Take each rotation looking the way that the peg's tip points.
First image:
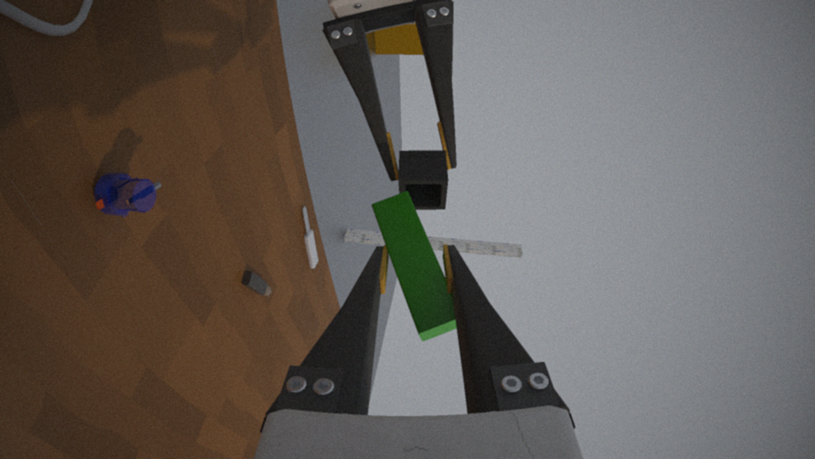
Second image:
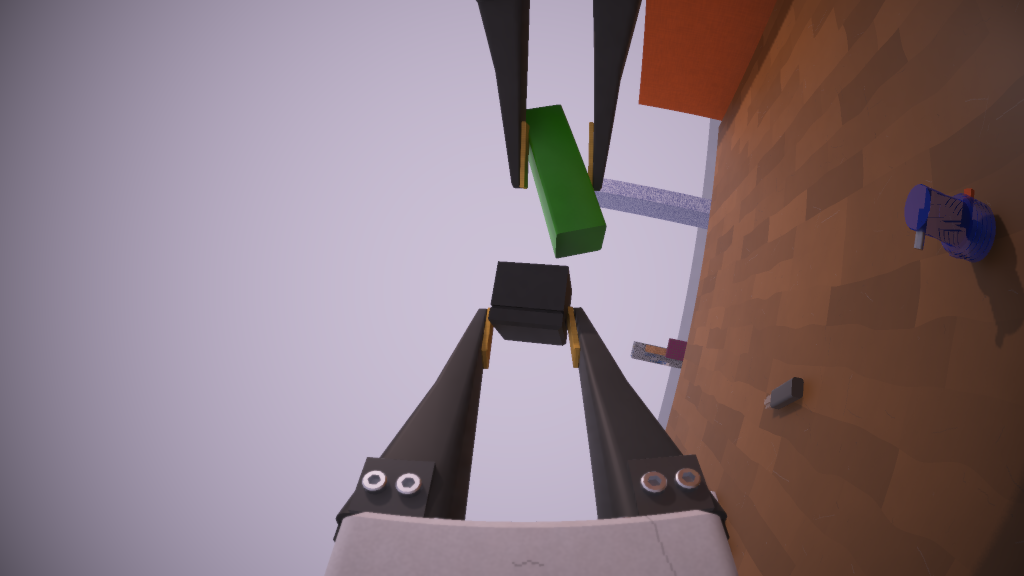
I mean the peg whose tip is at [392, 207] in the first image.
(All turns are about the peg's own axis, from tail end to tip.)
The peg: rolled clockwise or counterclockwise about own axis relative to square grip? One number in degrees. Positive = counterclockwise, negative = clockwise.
6
